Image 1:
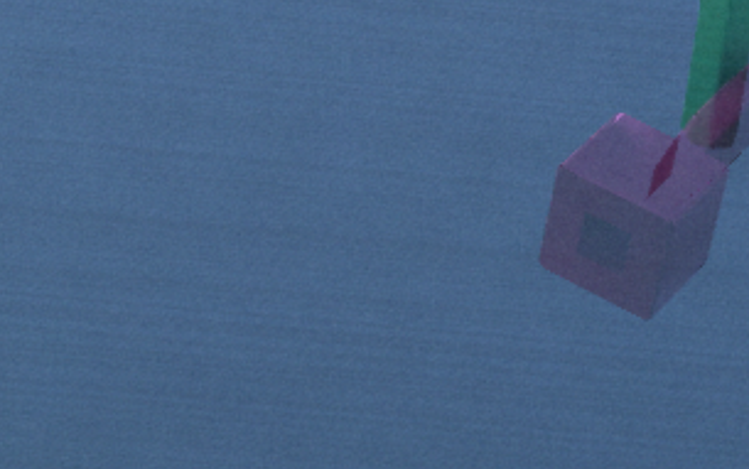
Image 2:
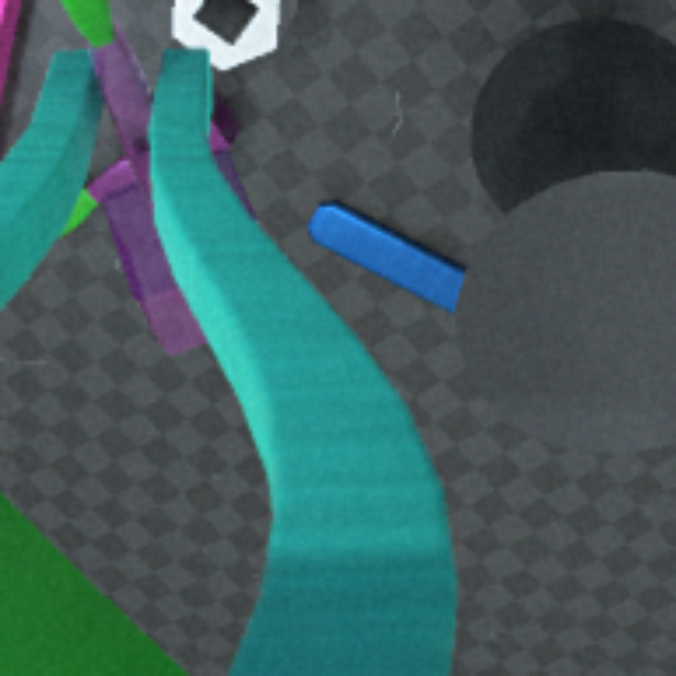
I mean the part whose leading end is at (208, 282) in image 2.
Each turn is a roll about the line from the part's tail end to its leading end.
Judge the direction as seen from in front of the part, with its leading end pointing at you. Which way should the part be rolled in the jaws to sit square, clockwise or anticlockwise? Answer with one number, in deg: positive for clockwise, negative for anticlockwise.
-19

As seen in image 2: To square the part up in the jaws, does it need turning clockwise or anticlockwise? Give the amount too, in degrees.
clockwise, 19 deg
